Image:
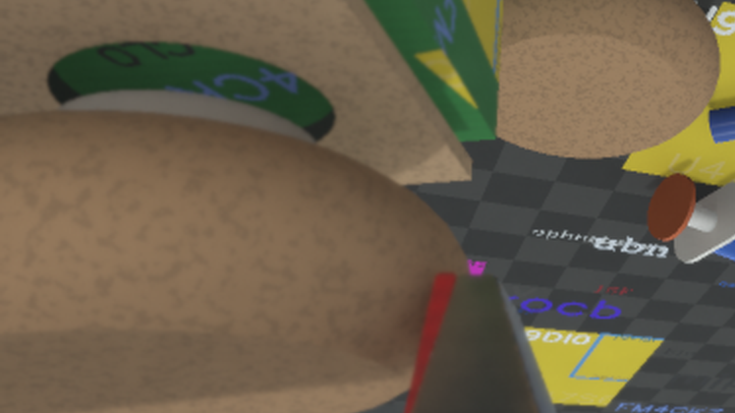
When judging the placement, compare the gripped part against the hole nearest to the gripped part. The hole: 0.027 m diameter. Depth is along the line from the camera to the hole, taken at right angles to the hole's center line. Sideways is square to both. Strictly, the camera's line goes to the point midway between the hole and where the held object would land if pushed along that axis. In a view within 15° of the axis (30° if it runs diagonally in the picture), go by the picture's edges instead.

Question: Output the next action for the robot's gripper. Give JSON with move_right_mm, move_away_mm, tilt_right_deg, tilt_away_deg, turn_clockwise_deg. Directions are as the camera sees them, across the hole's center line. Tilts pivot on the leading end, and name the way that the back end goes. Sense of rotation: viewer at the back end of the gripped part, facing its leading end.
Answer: {"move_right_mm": 0.3, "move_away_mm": 0.1, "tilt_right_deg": 0, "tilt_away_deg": 0, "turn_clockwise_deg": 0}
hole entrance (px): (199, 104)
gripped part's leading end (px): (192, 144)
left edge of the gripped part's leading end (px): (48, 126)
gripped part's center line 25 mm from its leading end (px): (166, 367)
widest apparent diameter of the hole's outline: 292 px
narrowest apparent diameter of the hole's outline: 108 px
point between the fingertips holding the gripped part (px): (169, 289)
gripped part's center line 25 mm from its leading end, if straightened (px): (165, 367)
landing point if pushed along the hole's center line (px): (196, 104)
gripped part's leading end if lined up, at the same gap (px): (195, 144)
